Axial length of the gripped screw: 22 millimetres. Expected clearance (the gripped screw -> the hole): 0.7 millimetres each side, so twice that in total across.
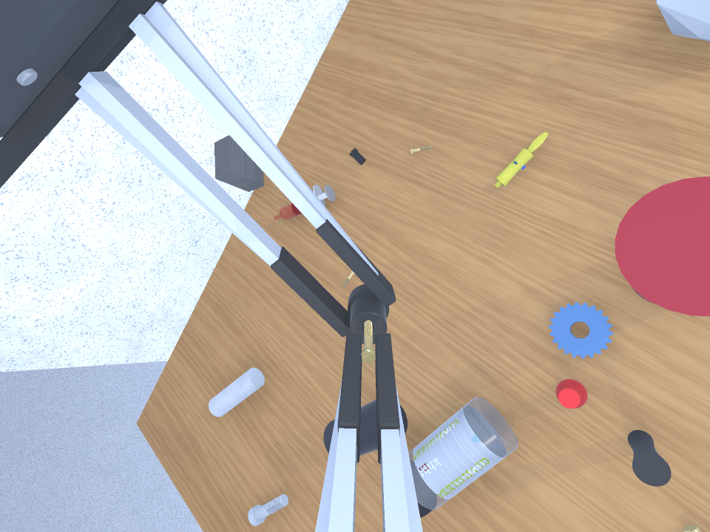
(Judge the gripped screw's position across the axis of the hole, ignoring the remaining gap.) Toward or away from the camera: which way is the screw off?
Toward the camera
